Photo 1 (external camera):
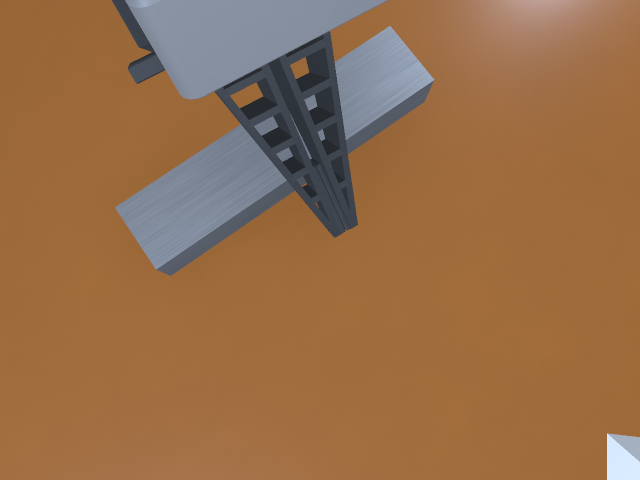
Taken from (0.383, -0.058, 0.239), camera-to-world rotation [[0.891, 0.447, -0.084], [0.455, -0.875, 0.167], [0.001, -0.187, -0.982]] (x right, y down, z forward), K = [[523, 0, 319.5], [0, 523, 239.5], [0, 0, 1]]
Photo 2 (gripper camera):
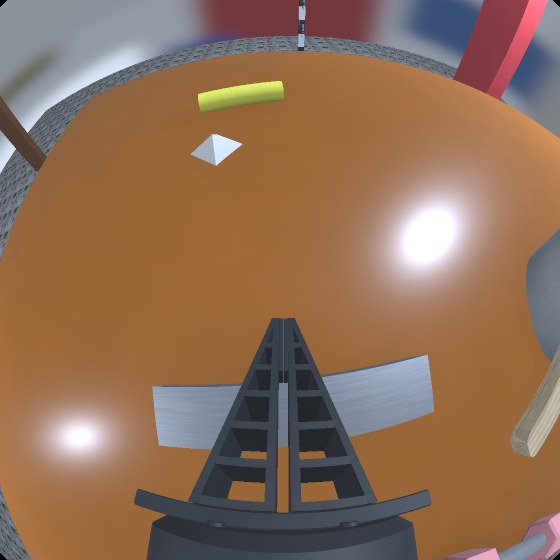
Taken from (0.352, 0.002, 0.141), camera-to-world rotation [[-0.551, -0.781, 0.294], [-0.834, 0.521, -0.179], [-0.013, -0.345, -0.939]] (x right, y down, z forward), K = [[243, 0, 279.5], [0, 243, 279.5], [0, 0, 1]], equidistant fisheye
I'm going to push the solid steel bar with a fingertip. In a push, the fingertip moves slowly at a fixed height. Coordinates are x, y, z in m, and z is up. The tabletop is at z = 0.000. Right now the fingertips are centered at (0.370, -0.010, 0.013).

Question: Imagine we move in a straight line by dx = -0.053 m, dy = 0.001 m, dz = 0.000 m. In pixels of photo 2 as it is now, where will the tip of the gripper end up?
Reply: (337, 407)

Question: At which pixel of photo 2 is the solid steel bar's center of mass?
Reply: (296, 409)

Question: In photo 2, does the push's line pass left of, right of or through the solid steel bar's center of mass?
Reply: Right of it

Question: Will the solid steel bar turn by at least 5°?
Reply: Yes
